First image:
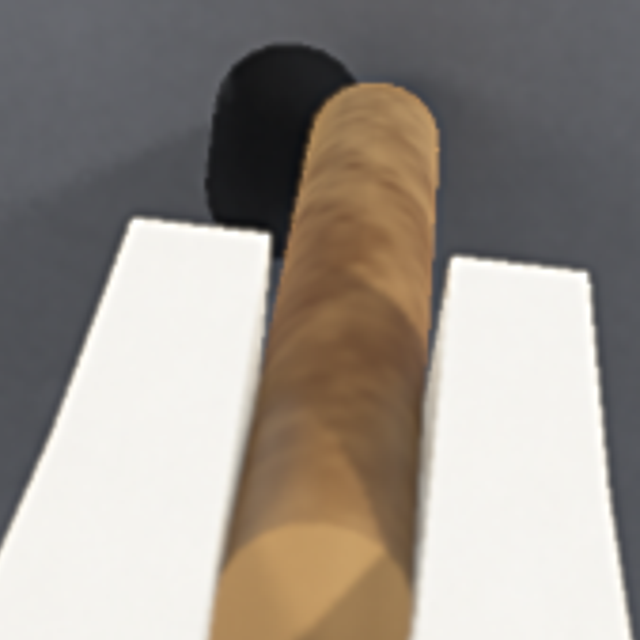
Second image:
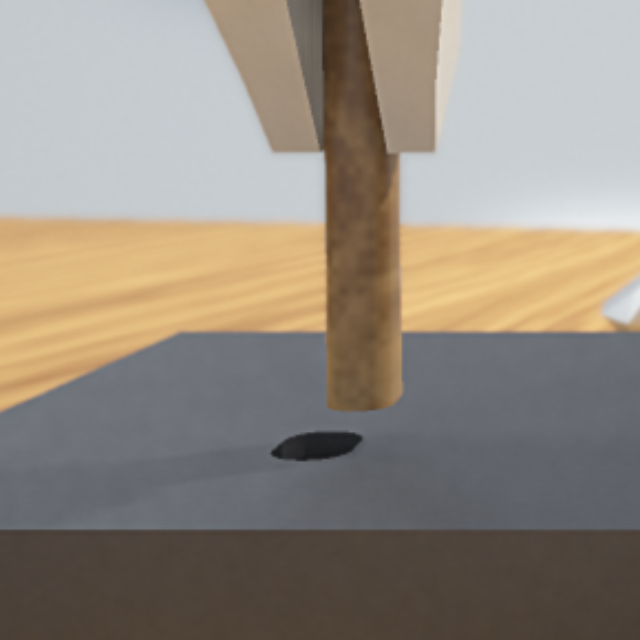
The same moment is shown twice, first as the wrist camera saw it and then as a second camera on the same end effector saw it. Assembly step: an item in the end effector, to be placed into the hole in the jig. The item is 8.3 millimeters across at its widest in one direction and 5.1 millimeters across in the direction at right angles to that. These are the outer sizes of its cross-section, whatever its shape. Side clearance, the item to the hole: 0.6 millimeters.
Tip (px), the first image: [369, 181]
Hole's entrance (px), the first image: [284, 152]
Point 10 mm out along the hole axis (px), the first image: [262, 246]
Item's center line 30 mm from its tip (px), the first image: [316, 582]
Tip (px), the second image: [365, 400]
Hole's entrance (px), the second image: [317, 445]
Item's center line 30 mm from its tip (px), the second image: [361, 19]
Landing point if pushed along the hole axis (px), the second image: [365, 443]
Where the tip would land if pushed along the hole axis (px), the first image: [373, 151]
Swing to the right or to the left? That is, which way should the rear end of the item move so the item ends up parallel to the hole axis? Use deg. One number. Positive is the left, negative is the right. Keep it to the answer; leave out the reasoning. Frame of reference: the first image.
0
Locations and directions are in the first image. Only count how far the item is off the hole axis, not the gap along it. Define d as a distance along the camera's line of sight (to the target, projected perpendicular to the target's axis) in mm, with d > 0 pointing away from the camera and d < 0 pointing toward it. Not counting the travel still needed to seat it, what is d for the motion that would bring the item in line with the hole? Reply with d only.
0.7
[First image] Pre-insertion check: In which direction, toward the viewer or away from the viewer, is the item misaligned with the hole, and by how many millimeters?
Toward the viewer, 0.7 mm
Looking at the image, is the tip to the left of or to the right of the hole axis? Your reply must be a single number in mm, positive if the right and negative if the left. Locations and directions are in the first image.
3.6
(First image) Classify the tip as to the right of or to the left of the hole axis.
Right
